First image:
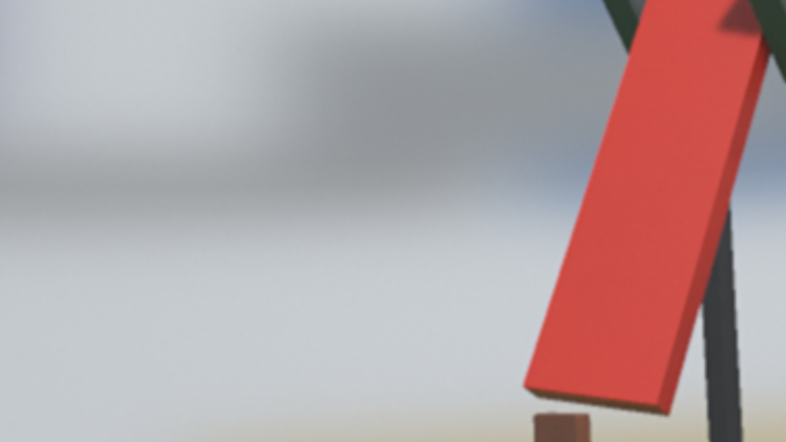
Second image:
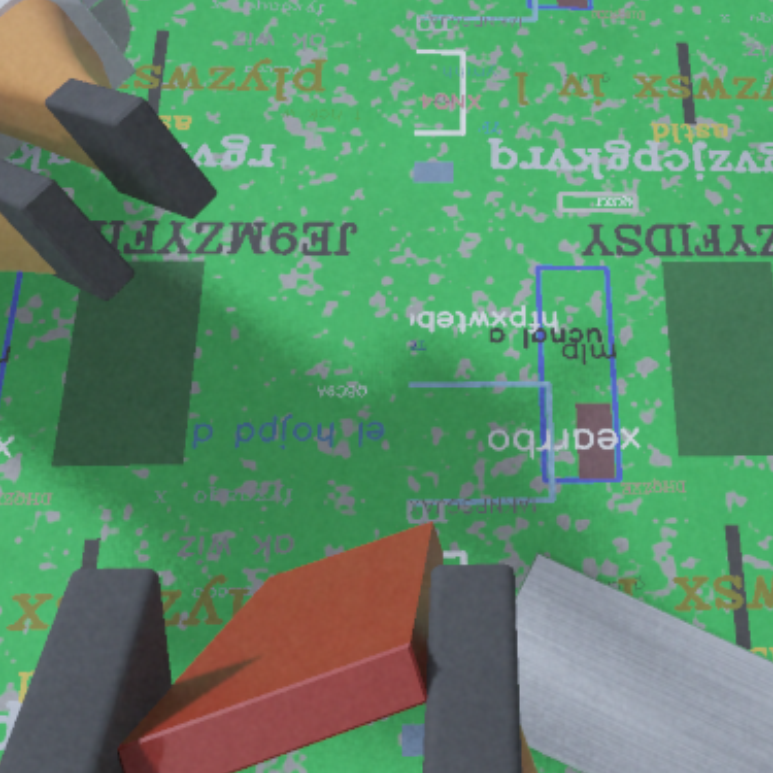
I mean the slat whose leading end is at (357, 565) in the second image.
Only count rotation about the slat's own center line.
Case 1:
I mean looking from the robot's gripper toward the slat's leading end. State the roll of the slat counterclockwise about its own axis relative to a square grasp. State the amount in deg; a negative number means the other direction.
19
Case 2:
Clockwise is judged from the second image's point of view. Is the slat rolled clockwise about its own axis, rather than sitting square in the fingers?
no
